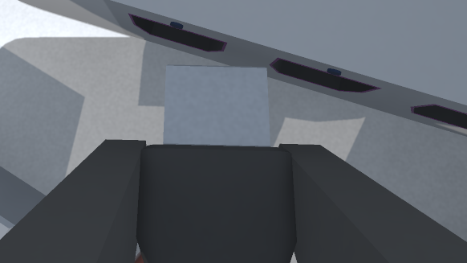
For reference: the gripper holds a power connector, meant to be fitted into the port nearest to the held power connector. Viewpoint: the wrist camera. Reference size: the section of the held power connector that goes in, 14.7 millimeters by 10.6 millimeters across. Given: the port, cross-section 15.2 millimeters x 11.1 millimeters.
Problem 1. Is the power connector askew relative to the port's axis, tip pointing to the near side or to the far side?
Far side
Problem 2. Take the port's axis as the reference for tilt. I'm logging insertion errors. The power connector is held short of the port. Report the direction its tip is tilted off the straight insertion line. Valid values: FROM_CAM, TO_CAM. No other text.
FROM_CAM
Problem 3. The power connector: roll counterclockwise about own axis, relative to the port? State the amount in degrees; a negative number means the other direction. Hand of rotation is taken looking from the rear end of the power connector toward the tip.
1
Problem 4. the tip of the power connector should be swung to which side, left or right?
right
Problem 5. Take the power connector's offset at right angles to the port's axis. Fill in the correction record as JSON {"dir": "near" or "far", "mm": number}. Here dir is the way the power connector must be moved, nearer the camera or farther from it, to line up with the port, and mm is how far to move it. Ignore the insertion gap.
{"dir": "far", "mm": 3}
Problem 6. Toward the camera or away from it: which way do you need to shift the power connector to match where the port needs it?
Away
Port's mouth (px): (178, 36)
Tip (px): (213, 75)
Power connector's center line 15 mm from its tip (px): (214, 175)
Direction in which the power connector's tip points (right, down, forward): [0.02, -0.93, 0.36]
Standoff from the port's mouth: 5 mm
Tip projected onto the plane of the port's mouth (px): (222, 45)
